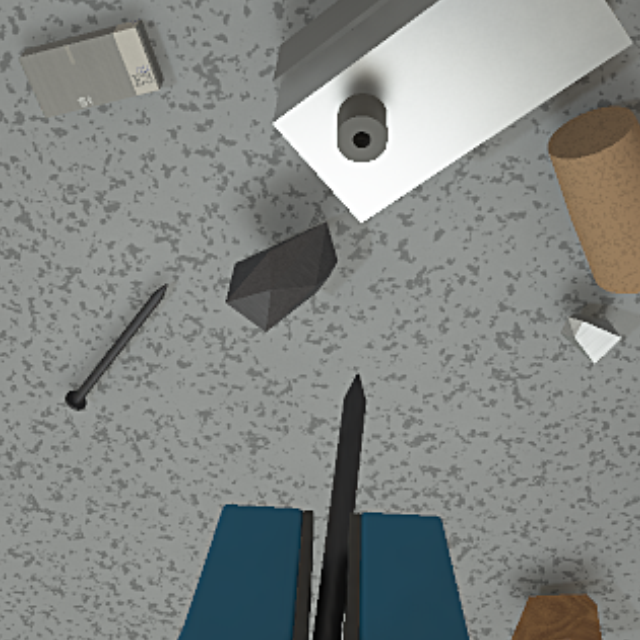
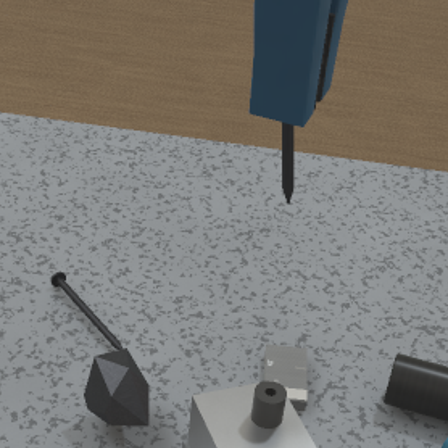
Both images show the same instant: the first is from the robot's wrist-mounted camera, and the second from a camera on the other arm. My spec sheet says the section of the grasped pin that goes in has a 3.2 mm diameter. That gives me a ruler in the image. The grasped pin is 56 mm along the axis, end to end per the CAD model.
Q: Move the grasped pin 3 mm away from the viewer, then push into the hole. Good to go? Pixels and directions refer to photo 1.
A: Not yet. That move goes the wrong way. Swing the grasped pin's back end 4° to the right and 9° toward the viewer, pivoting on its tip. Move the grasped pin 3 mm toward the viewer. Then slide it straight in.

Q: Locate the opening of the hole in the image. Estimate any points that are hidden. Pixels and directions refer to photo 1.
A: (361, 139)

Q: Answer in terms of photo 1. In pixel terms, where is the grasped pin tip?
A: (358, 374)

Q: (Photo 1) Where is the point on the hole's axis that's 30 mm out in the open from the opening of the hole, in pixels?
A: (360, 214)

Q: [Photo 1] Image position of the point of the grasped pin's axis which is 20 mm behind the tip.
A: (344, 490)

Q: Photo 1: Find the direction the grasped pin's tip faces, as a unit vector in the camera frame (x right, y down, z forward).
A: [0.13, -0.67, 0.73]

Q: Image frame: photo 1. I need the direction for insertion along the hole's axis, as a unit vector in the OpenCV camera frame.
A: [0.06, -0.55, 0.84]

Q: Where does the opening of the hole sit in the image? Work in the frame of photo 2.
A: (270, 392)

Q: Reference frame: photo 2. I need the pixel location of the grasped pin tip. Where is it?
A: (288, 204)

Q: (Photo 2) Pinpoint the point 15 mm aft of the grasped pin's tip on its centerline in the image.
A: (288, 153)

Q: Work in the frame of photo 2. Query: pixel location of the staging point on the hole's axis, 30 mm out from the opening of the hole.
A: (282, 319)

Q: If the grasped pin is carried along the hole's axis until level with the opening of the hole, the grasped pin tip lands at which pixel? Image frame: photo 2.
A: (260, 389)

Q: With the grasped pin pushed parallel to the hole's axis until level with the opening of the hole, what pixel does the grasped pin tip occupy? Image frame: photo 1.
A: (362, 155)

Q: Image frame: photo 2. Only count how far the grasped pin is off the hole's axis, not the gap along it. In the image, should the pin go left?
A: No
